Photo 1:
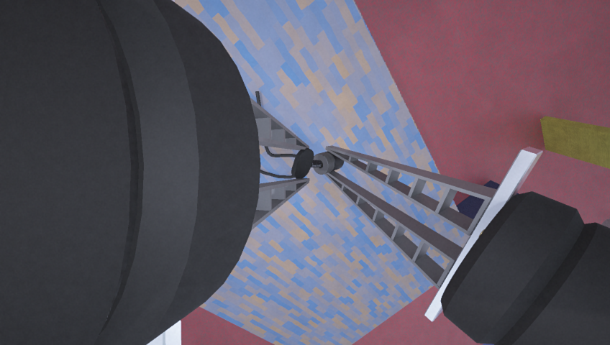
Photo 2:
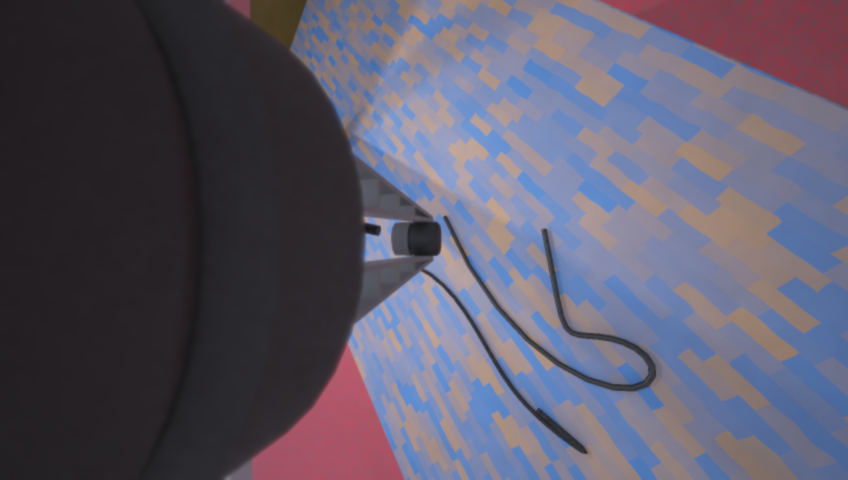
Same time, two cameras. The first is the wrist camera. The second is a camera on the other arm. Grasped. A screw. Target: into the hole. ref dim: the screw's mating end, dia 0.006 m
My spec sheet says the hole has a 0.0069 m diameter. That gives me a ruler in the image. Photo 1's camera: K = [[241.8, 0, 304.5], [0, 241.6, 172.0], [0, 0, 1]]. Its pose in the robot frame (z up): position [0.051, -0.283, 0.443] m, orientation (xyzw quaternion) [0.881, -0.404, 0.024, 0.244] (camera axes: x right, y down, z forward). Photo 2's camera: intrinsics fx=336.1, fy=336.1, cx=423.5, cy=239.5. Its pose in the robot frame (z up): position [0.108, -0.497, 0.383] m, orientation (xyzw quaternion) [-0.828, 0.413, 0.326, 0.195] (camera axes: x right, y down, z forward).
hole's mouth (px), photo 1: x=319, y=164
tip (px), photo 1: x=318, y=163
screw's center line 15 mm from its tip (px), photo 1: x=306, y=163
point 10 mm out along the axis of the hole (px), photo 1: x=311, y=166
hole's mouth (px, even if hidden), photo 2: x=395, y=238
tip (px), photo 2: x=379, y=230
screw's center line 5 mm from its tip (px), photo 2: x=370, y=229
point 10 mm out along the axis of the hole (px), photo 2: x=378, y=239
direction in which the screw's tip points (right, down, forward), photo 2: [0.95, 0.21, -0.21]
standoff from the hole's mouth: 7.9 mm
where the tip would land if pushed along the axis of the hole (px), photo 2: x=393, y=230
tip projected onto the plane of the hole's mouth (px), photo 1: x=324, y=161

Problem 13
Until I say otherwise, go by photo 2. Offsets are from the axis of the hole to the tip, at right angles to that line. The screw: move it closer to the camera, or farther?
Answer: Farther

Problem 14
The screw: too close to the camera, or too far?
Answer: Too close

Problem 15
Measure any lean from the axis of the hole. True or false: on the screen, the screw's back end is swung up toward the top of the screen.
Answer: True

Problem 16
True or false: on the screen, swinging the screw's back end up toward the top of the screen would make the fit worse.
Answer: True
